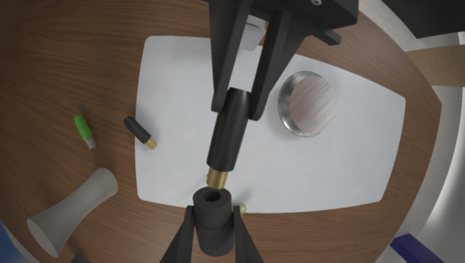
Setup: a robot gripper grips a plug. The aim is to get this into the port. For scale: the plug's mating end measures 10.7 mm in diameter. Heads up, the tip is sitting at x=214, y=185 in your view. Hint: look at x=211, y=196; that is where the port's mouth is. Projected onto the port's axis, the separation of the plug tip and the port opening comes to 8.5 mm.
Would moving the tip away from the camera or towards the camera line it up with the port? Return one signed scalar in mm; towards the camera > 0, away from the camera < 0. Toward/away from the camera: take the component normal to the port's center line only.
-1.4

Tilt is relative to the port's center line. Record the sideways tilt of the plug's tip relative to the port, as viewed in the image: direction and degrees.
Left, 15°

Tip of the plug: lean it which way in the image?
Right
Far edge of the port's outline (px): x=211, y=191
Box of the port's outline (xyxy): [202, 191, 221, 201]
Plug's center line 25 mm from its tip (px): x=225, y=145
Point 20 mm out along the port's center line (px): x=209, y=167
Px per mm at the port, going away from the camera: 1.0
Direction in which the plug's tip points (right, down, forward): [-0.25, 0.94, 0.24]
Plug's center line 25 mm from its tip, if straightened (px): x=212, y=144
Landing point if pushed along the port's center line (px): x=215, y=197
